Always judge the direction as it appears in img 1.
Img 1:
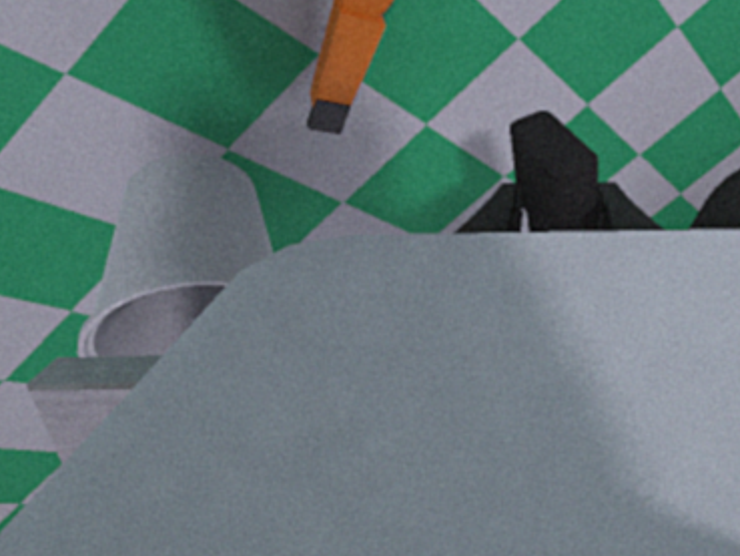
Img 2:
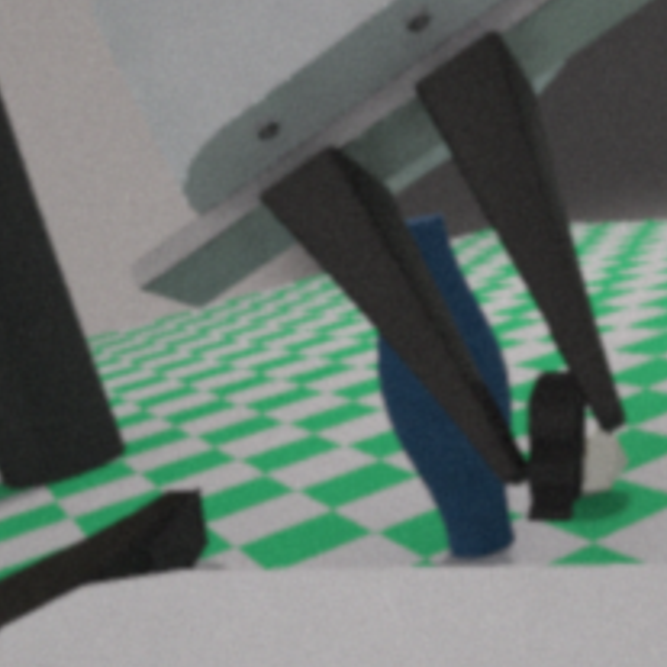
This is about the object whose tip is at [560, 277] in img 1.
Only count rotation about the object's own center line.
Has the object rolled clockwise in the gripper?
No

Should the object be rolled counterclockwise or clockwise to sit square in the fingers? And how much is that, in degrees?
31 deg clockwise

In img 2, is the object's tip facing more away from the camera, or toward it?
Toward
